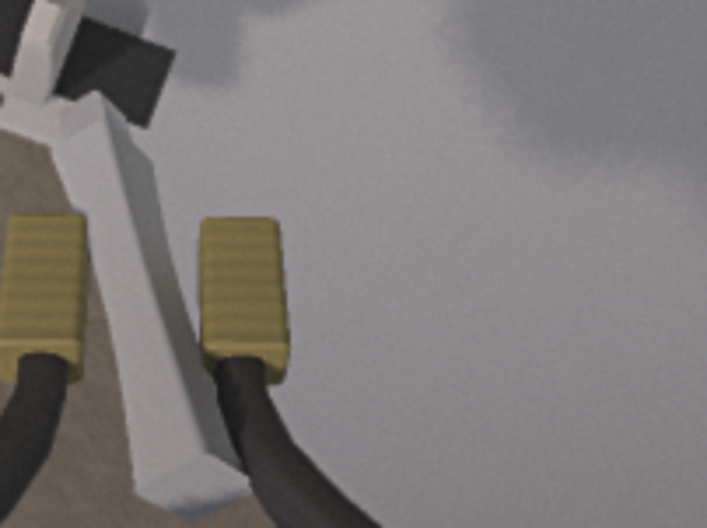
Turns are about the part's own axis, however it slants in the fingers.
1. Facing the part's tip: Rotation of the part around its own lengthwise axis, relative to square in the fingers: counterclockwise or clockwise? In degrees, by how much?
30 deg clockwise
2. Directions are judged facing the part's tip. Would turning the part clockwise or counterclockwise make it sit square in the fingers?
counterclockwise
